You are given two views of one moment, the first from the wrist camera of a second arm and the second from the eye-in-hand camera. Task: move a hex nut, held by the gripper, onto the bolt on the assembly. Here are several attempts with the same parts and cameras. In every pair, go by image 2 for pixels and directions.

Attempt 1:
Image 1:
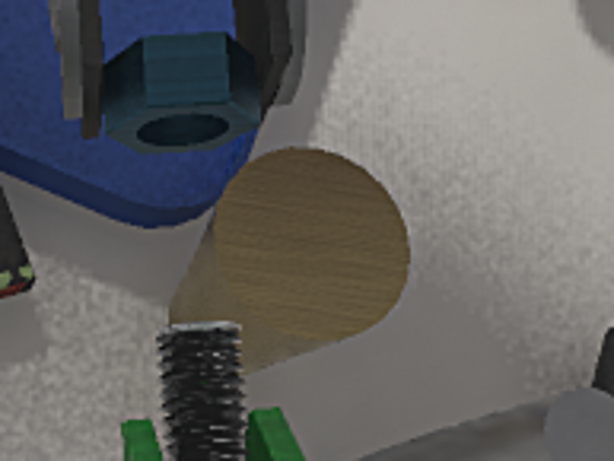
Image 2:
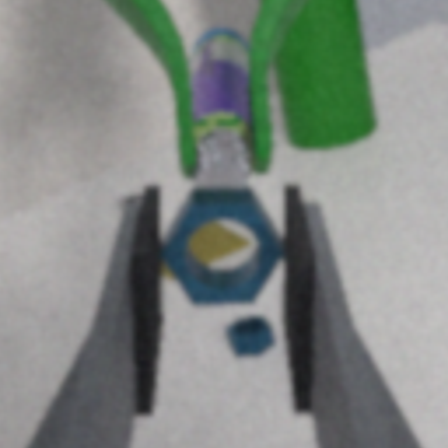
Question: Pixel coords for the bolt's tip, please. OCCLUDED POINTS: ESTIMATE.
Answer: [222, 188]
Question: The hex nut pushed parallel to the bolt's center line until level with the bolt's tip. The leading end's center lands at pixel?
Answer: [222, 188]
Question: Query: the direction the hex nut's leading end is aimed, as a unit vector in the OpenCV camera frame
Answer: [0.01, -0.32, 0.95]

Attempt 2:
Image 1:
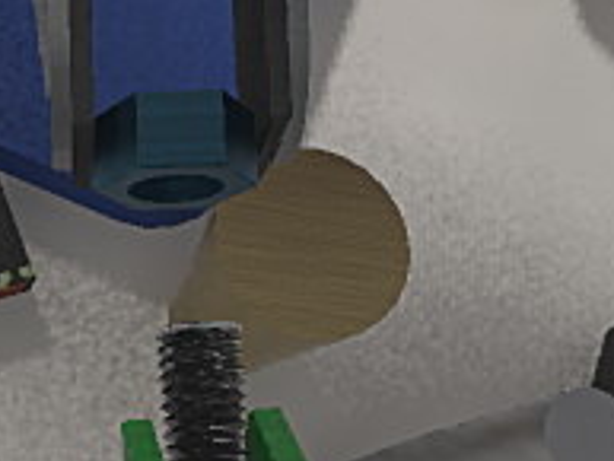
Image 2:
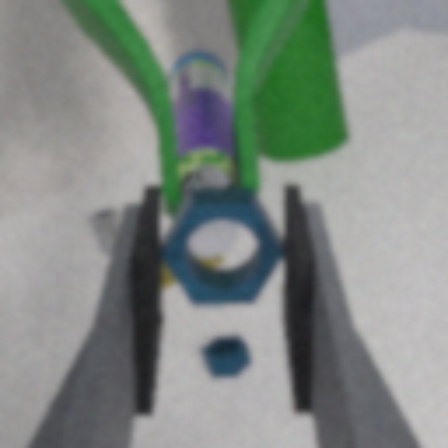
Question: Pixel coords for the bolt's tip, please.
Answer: [208, 231]
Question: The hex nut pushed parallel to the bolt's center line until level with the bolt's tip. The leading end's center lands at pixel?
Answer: [219, 204]
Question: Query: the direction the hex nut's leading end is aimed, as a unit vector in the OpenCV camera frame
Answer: [0.01, -0.32, 0.95]

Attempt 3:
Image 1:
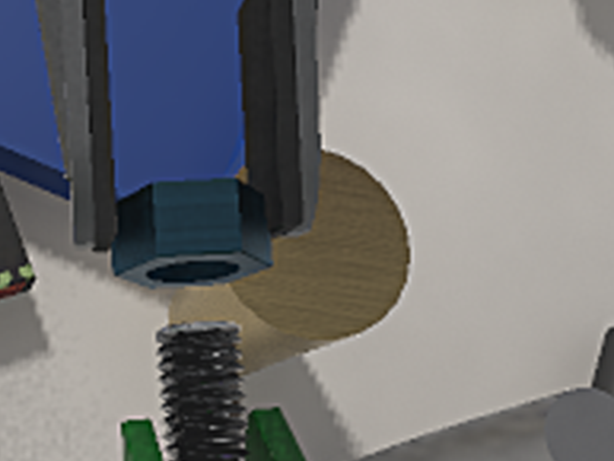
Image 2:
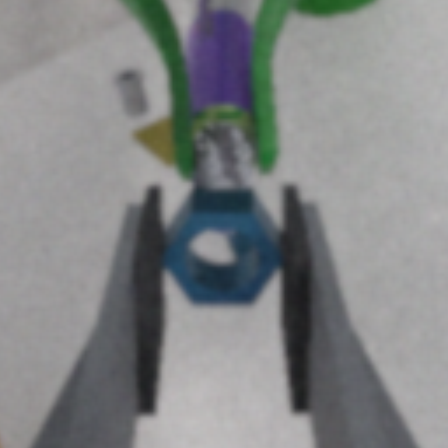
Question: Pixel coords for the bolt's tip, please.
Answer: [222, 209]
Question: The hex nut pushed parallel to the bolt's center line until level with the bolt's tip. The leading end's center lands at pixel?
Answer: [222, 211]
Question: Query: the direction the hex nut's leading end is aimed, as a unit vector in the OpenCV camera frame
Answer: [0.01, -0.48, 0.88]

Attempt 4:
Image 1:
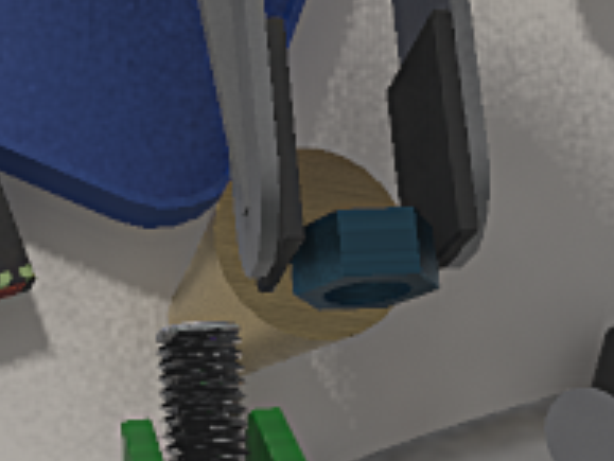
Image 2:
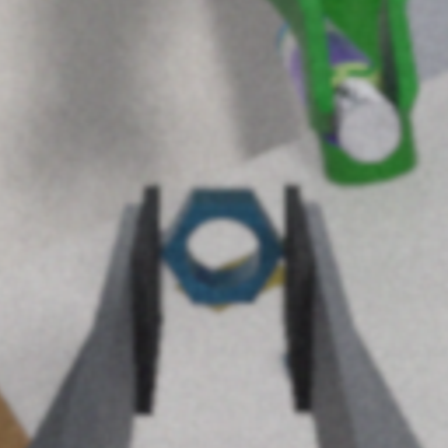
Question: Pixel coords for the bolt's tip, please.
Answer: [370, 132]
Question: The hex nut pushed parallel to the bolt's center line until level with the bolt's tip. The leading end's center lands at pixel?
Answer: [221, 225]
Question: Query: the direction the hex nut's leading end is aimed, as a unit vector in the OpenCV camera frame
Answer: [0.01, -0.32, 0.95]

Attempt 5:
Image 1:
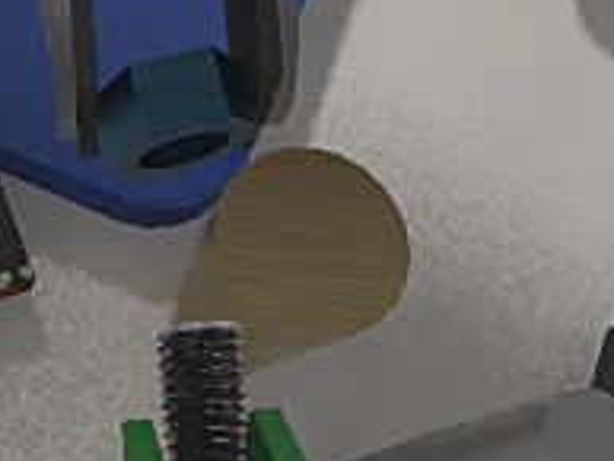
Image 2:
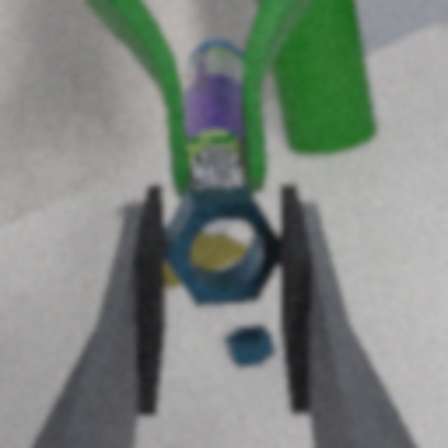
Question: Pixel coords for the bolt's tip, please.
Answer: [215, 208]
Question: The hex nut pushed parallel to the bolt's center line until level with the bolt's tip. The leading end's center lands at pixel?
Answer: [217, 195]
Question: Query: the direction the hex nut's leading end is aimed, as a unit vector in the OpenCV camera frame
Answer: [-0.17, -0.30, 0.94]
